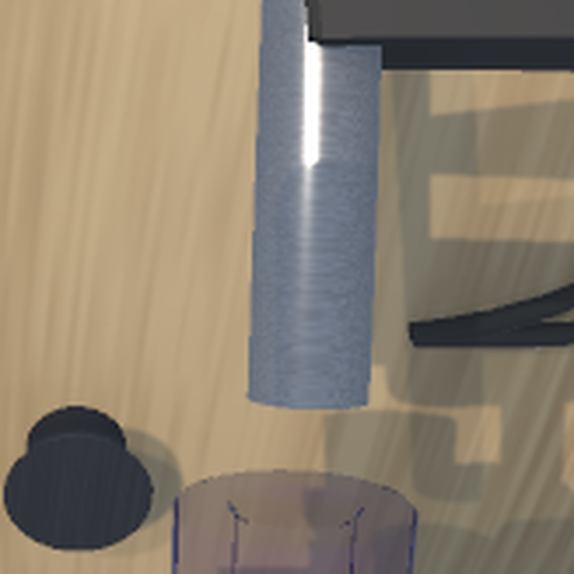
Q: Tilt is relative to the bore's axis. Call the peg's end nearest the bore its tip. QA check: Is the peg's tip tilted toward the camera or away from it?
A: The tip is tilted 4° toward the camera.
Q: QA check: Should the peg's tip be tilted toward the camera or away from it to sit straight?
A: The tip should be tilted 4° away from the camera.
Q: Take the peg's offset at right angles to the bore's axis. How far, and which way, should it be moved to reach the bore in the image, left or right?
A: 0.9 mm left
